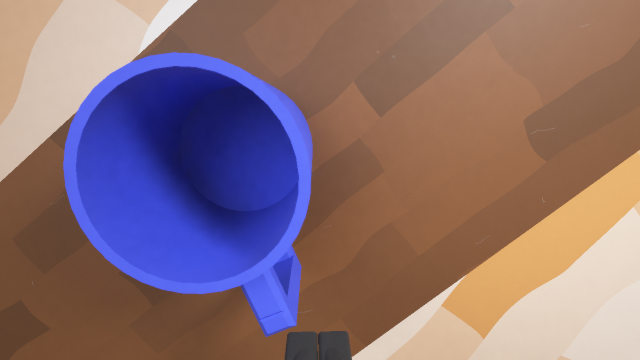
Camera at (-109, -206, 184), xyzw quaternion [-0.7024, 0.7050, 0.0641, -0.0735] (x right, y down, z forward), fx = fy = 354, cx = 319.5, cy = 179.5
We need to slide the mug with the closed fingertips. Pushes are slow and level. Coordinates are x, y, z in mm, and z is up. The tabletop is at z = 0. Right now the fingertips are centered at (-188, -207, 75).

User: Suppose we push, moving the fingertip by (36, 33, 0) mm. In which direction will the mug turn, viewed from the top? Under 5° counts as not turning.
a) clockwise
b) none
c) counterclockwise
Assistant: a

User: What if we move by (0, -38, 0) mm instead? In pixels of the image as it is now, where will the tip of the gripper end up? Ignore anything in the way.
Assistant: (425, 342)

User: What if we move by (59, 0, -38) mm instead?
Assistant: (316, 158)
